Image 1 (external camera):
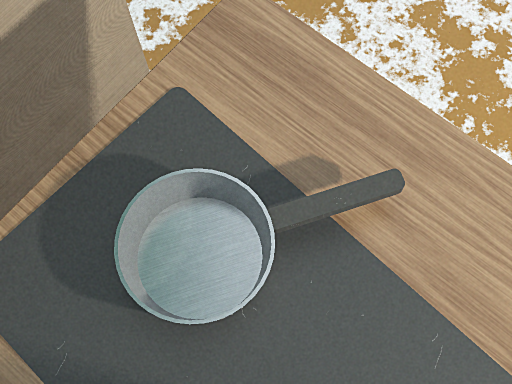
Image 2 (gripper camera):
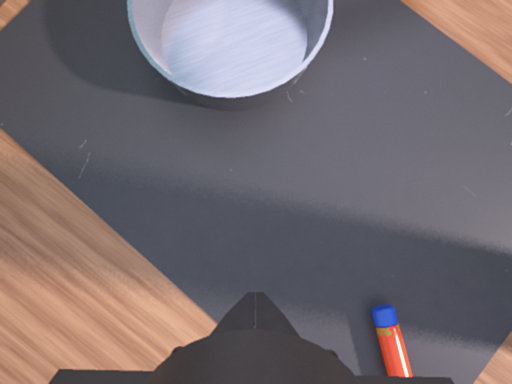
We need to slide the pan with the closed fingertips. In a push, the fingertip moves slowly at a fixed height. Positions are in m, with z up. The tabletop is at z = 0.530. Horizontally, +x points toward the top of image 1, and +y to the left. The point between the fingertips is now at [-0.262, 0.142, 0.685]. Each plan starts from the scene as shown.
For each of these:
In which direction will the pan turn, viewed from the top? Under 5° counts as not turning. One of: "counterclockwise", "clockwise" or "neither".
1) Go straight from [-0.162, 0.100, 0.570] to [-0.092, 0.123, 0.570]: neither
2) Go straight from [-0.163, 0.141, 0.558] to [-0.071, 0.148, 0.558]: clockwise
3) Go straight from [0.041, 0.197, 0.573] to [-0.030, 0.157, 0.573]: neither
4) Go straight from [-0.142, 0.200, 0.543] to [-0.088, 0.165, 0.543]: neither
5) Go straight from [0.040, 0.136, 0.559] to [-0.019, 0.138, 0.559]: neither
